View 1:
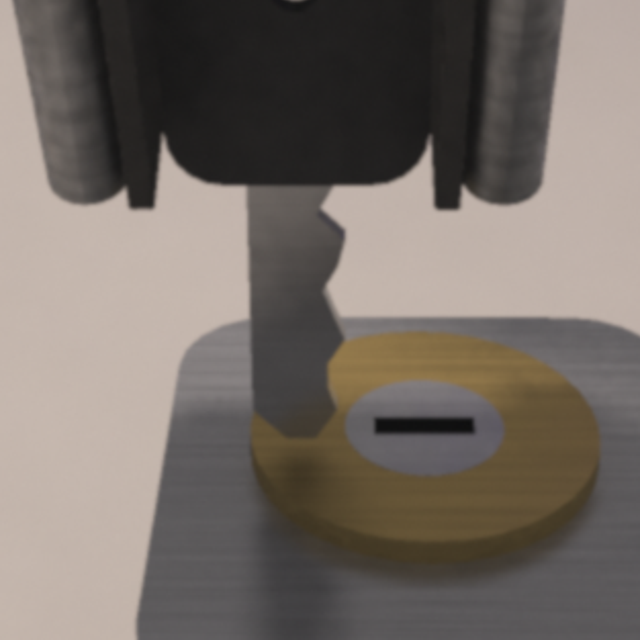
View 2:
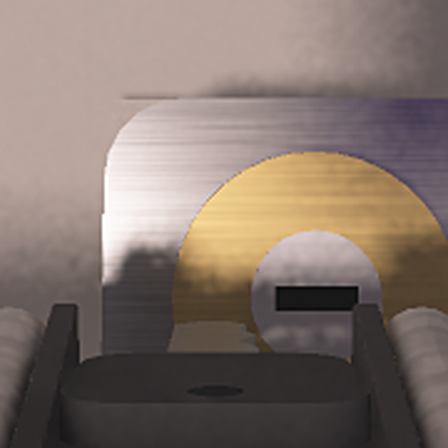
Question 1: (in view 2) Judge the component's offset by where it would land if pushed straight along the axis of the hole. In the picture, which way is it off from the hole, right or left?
left
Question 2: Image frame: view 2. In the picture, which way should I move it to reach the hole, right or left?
right
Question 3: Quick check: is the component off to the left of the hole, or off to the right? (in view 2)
It's off to the left.
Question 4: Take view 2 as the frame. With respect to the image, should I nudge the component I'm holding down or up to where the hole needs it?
up
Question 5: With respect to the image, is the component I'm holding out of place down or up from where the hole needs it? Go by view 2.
down
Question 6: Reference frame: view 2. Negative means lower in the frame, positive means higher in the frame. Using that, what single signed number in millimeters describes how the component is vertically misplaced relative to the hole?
-3.2 mm
